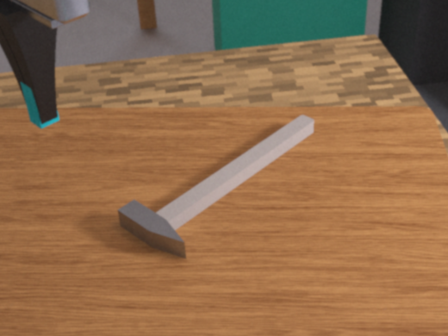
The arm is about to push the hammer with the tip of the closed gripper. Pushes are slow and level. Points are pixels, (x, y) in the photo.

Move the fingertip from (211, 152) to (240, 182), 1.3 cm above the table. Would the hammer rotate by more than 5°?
Yes.
